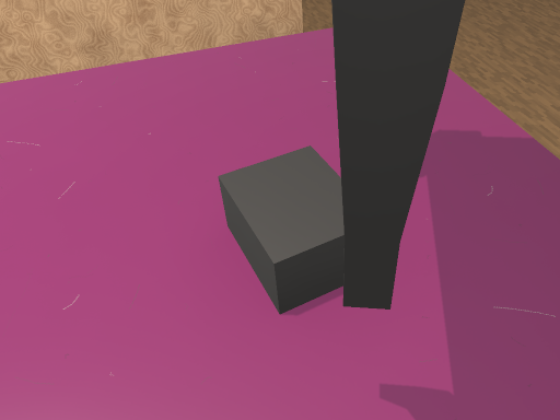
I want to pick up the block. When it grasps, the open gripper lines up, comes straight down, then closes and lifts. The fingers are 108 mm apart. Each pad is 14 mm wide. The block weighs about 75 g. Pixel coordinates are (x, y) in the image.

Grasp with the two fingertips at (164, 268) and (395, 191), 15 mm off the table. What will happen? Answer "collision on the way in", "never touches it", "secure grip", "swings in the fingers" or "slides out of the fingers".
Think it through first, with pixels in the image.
Way in: clear.
The fingers overlap it by 16 mm from their tips.
Width at the pads: 46 mm
Once gripped, the pads press on it head-on.
Weight: about 75 g
Center of mass: (296, 223), 1 mm horizontally from the middle of where it's gripped
The pads can hold that.
Answer: secure grip
